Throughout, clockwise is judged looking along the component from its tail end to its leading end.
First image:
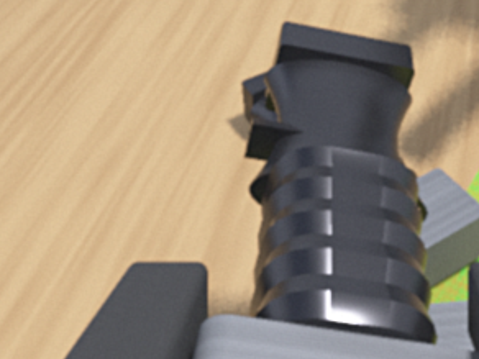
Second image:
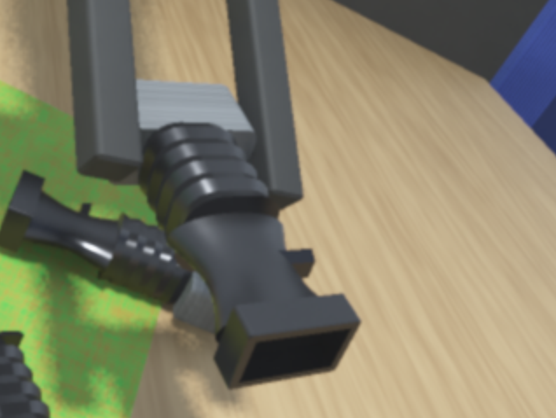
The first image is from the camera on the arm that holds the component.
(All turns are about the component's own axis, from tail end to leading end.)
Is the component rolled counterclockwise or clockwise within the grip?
clockwise

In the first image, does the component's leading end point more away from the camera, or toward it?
away
